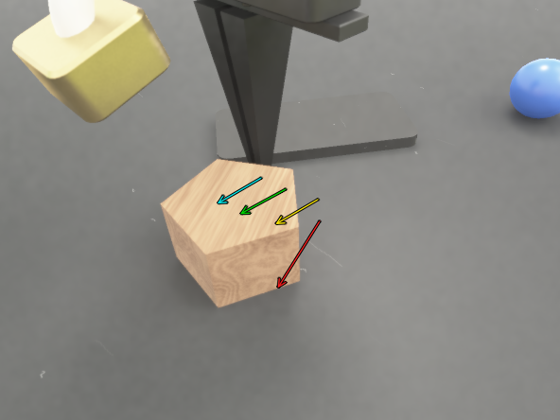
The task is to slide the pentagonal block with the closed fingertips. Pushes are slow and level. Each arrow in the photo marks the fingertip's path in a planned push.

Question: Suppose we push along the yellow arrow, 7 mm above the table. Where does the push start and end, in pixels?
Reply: From [317, 199] to [276, 223]

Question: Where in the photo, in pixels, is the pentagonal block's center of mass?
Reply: [239, 227]

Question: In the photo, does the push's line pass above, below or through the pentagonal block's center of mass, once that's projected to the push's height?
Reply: Through it

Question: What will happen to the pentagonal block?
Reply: It slides along with almost no turn.
